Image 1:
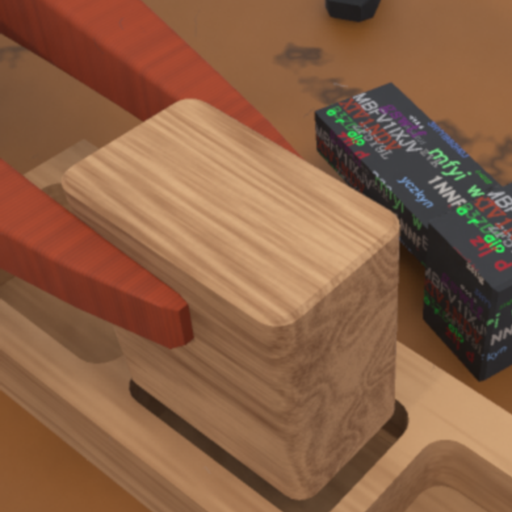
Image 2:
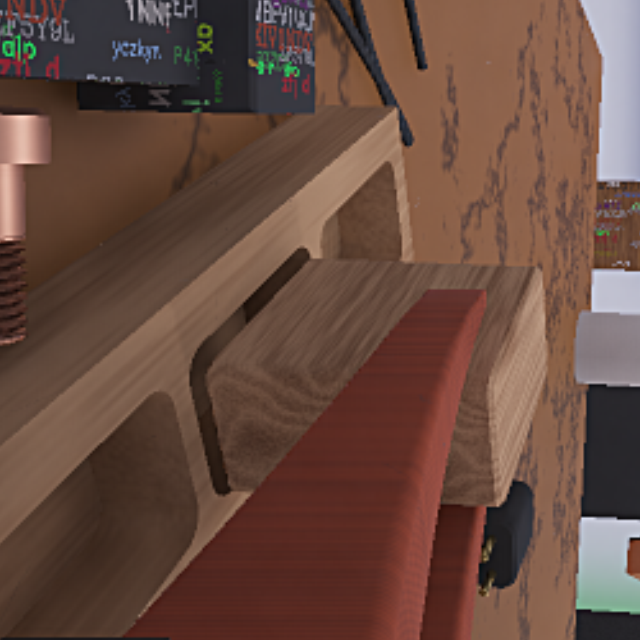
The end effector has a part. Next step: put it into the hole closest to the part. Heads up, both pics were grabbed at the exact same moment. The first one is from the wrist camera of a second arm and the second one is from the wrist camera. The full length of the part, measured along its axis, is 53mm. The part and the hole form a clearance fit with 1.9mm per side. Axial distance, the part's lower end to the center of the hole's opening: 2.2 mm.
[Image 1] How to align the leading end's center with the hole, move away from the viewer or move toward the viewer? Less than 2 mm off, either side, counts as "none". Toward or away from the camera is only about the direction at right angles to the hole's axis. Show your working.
Image 1: leading end at x=263, y=391, hole at x=269, y=401
Image 2: leading end at x=274, y=365, hole at x=267, y=361
Let g be the gap along the axis, d the offset away from image 1's camera, and s the offset to the right in image 1
s ≈ -0.9 mm
In image 1 it looks 2.2 mm out along the axis: 0.57 g + 0.82 d = 2.2
In image 2 it looks 1.5 mm out along the axis: 0.9 g - 0.44 d + 0.04 s = 1.5
Solving: g = 2.3 mm, d = 1.1 mm
Answer: none

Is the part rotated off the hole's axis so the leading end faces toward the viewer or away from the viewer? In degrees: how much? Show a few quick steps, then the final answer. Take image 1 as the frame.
If it were straight, the part would be seen about 35° from end-on
It's seen about 35° from end-on
Its rear end leans 35 - 35 = 0°
Answer: 0°

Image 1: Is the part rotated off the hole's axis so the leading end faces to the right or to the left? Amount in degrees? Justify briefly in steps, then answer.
Leading end at x=263, y=391
50 mm back along its center line: x=232, y=212
If it were straight, that would be at x=232, y=212
The difference has a component of 0.0 px to the left
At about 6.44 px/mm, that's 0.0 / 6.44 = 0.0 mm
Its rear end leans asin(0.0 / 50) = 0° that way
Answer: 0°

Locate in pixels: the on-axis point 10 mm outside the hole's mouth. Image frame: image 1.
x=264, y=372

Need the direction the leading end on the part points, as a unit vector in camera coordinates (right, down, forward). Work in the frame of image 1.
[-0.08, 0.62, 0.78]

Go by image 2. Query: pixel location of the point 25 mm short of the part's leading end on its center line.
x=390, y=370

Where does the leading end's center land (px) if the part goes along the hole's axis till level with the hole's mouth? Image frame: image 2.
x=264, y=364

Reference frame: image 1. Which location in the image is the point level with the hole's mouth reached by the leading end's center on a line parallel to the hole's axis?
x=264, y=397

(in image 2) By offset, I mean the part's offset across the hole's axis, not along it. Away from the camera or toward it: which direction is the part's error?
Toward the camera.
